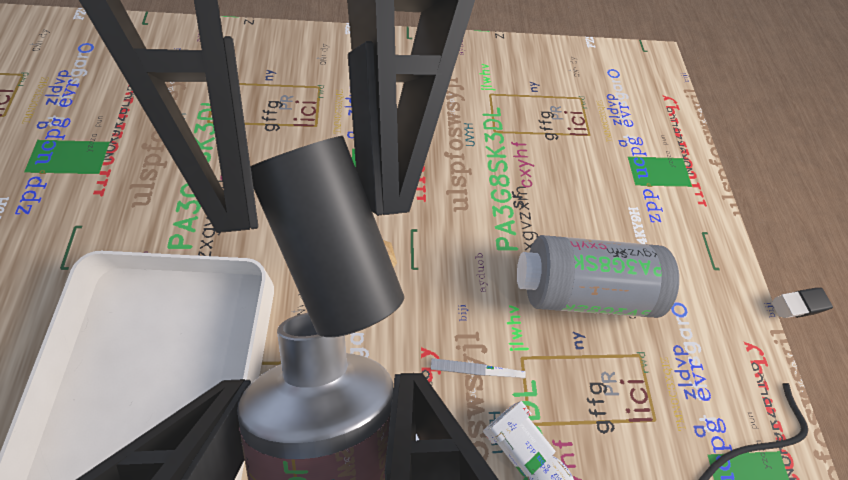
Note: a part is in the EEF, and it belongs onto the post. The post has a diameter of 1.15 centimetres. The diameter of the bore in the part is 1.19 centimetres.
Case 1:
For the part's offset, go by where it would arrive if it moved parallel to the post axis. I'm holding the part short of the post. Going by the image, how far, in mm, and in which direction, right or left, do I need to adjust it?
8.7 mm, left
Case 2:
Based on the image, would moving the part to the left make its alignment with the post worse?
No
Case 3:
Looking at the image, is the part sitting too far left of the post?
No
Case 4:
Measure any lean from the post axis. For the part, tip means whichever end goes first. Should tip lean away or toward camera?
away
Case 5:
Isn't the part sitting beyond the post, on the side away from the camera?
No
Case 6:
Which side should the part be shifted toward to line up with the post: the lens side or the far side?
the far side
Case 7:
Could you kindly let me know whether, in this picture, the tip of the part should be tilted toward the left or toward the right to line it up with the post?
The tip should be tilted toward the left.
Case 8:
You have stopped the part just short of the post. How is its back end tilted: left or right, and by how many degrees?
Left, 16.4°
